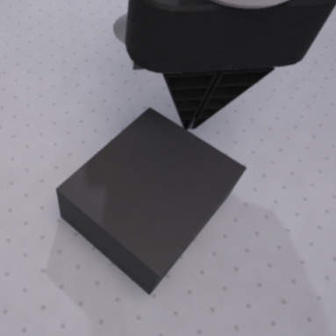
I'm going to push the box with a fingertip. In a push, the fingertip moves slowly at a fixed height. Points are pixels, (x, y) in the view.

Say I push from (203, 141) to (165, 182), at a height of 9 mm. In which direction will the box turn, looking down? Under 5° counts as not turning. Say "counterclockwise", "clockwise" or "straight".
straight
